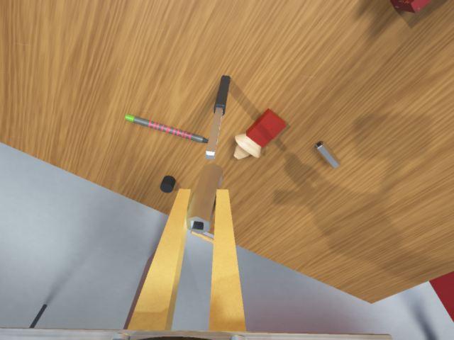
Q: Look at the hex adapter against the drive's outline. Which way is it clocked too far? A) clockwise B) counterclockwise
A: B

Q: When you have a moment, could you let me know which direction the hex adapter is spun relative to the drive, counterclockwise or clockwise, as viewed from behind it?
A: Counterclockwise

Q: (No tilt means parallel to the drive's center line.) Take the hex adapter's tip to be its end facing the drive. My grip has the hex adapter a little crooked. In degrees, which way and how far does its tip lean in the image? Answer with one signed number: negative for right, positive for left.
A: -4°

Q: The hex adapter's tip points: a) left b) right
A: b

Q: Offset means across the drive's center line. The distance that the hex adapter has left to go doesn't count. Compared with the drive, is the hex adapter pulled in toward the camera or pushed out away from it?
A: Pushed out

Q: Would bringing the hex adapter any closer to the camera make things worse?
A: No

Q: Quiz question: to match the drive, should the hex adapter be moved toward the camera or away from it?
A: Toward it

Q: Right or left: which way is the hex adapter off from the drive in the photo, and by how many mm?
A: Right, 4.3 mm

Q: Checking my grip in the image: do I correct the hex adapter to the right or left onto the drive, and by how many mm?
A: Left, 4.3 mm
